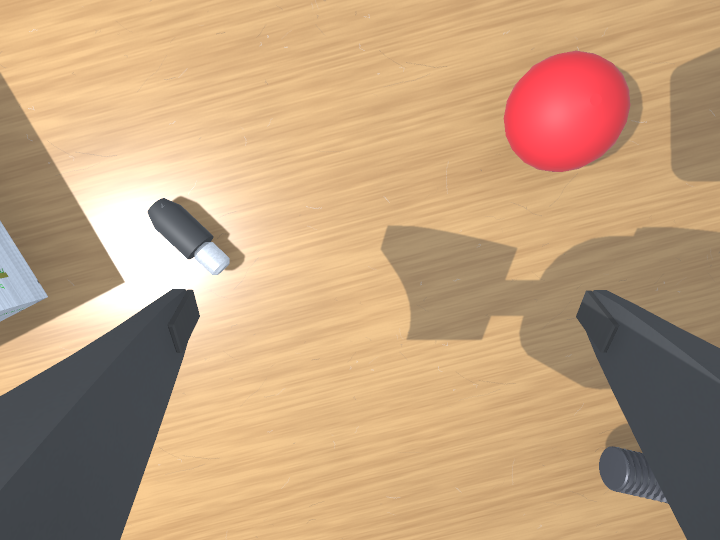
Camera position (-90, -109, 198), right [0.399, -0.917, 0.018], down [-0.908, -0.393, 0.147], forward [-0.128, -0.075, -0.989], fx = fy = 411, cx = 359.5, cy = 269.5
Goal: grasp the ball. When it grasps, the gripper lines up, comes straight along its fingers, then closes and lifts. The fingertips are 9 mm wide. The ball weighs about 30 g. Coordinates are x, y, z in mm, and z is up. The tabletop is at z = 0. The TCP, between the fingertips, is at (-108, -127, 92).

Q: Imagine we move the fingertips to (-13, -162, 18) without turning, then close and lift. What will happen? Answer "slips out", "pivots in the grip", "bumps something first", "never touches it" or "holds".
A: holds
